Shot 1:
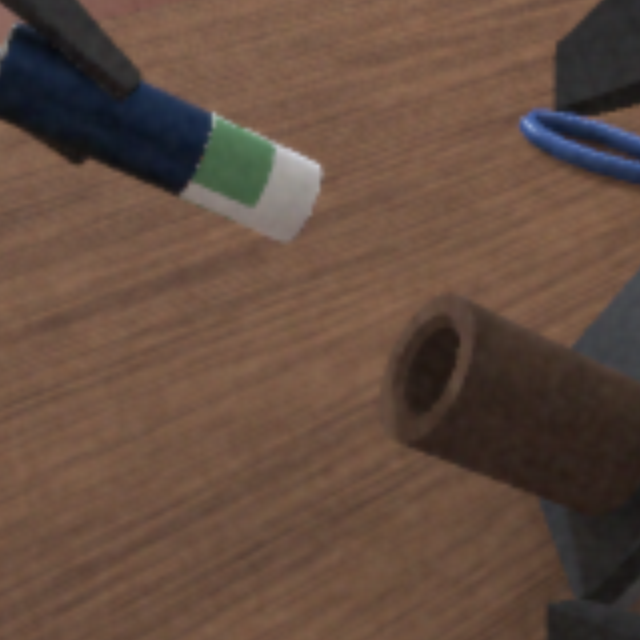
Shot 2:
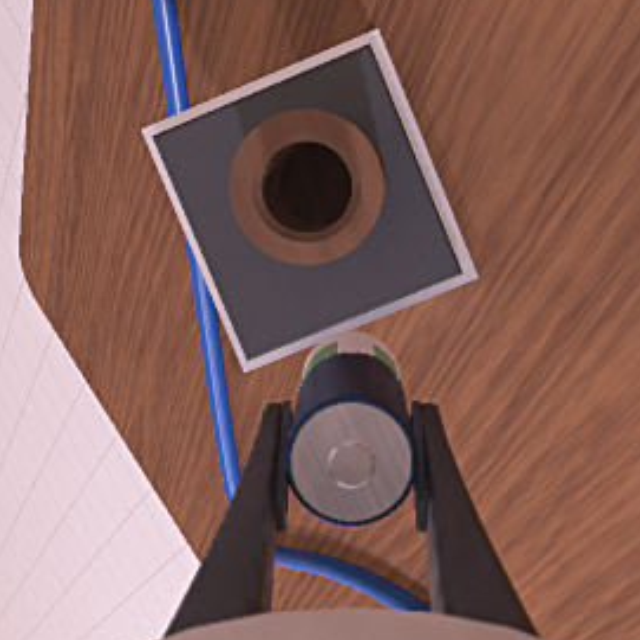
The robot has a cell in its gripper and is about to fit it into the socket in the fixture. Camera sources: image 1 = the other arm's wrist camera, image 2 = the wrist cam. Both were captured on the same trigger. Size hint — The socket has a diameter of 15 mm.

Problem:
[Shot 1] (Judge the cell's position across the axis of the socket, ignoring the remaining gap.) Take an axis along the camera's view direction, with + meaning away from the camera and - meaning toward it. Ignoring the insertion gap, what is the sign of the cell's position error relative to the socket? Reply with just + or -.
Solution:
+

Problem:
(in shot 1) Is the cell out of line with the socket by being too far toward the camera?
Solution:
No

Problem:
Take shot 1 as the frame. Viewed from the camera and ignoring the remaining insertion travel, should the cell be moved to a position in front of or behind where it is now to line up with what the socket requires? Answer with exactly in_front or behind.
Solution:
in_front

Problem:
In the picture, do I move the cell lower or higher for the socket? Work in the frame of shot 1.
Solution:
Move it lower in the picture.

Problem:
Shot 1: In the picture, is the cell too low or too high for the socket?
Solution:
It's too high in the picture.

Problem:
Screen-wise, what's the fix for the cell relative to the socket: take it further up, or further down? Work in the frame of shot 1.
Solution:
Take it further down on the screen.

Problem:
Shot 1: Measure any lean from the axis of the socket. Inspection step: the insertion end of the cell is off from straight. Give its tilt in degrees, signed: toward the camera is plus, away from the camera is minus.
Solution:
2°

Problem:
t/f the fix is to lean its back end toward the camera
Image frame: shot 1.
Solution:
true

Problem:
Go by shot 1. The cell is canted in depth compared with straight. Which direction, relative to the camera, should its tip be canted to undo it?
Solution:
Away from the camera
